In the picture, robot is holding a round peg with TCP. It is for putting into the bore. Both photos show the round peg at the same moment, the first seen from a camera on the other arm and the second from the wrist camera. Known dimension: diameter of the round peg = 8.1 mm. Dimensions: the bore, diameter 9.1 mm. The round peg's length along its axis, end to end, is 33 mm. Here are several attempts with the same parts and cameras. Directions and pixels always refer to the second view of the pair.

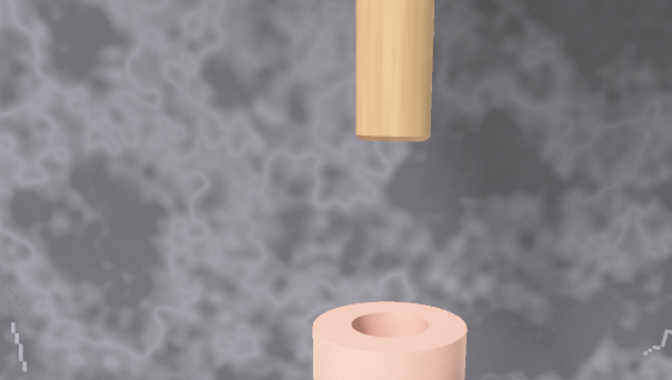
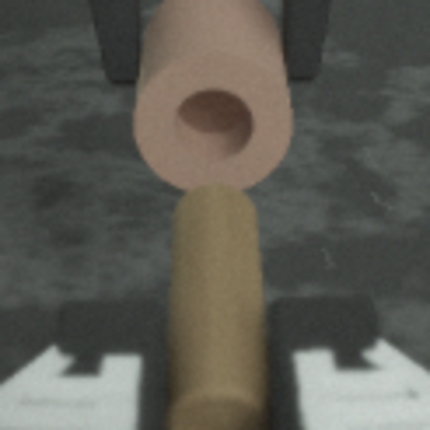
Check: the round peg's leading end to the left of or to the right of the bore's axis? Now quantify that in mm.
0.0 mm
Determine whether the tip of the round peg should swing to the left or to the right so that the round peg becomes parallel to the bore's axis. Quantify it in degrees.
0°
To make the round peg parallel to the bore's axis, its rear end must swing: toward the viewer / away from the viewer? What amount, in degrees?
0°
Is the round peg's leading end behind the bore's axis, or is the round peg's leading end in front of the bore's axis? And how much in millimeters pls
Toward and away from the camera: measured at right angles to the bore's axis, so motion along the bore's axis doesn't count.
0.0 mm
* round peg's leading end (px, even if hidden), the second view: [215, 217]

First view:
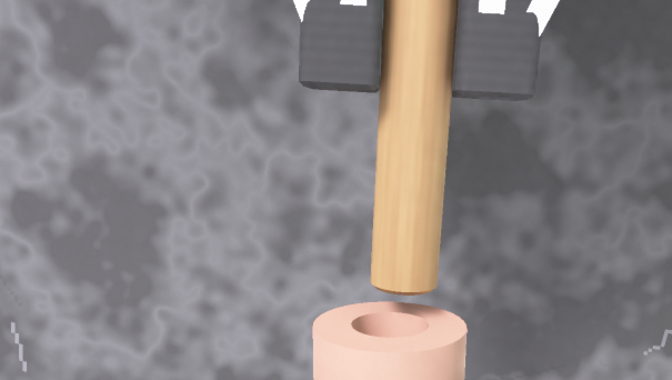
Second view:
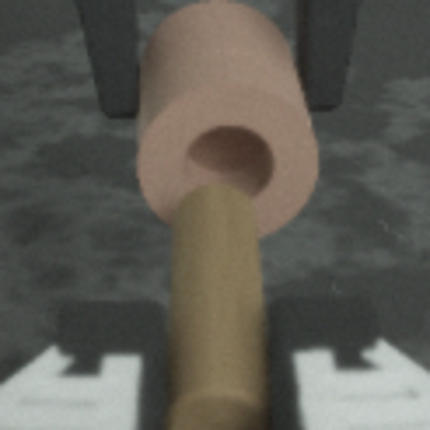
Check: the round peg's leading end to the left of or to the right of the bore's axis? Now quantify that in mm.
left, 1.9 mm
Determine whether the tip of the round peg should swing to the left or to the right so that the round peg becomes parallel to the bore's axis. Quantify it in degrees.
left, 2°
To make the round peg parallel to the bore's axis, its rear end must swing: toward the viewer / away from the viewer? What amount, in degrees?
0°
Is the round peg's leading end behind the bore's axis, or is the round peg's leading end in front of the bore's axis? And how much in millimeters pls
behind, 3.7 mm
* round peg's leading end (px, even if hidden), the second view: [215, 217]

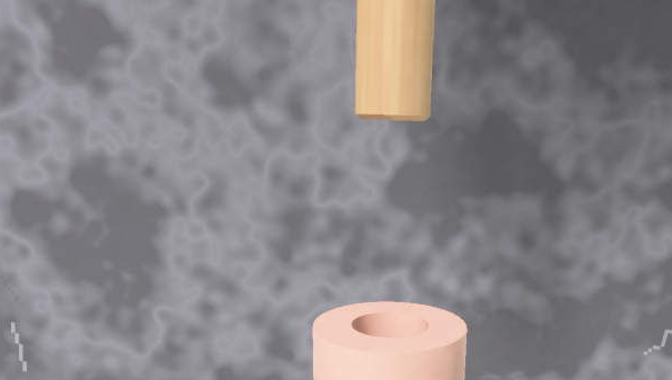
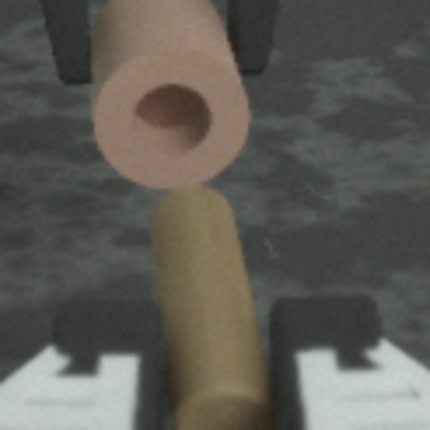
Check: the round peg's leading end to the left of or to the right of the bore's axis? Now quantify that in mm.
right, 0.1 mm
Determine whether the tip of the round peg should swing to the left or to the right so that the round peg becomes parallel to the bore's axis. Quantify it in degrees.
left, 1°
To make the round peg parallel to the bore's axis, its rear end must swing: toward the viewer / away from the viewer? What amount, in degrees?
0°
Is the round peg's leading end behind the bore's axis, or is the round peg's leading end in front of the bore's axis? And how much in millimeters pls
0.0 mm
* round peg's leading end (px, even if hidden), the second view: [191, 219]
